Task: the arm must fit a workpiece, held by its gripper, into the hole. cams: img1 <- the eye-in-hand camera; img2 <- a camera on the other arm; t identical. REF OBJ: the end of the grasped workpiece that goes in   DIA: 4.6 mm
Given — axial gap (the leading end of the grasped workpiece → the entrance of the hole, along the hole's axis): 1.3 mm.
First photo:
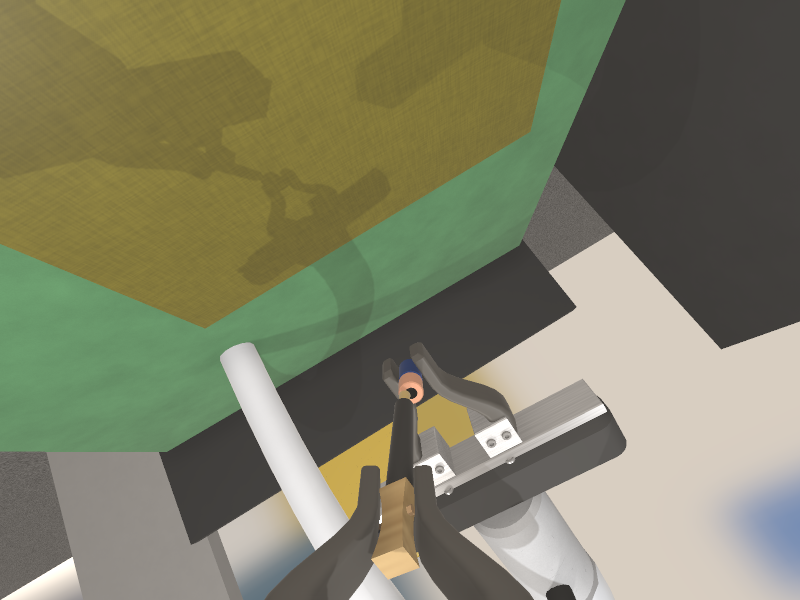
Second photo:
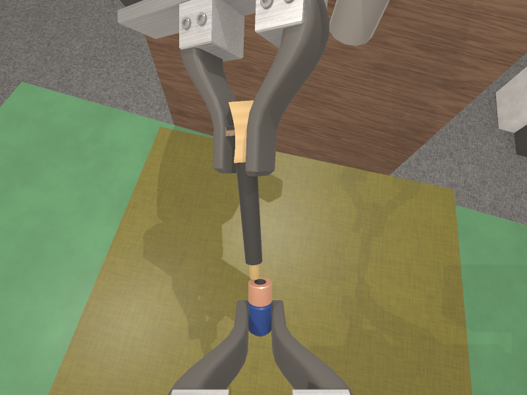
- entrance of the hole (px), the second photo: [260, 281]
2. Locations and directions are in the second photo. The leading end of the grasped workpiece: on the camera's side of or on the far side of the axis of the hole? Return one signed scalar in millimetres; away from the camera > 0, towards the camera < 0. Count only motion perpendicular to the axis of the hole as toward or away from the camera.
1.5
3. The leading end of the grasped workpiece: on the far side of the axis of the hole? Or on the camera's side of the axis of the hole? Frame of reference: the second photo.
far side
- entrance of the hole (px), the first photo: [411, 393]
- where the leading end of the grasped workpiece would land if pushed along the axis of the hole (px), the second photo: [255, 280]
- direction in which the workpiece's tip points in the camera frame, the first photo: [0.06, -0.35, 0.93]
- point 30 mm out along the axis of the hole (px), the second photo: [260, 215]
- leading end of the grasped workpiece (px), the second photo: [255, 277]
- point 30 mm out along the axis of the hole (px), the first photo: [412, 436]
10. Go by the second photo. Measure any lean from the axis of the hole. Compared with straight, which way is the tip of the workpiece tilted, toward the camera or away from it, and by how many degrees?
Away from the camera, 2°
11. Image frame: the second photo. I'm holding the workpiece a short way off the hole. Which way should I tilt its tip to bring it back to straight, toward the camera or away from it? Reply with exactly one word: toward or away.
toward
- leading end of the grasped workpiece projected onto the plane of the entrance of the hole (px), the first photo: [404, 393]
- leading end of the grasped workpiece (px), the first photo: [404, 394]
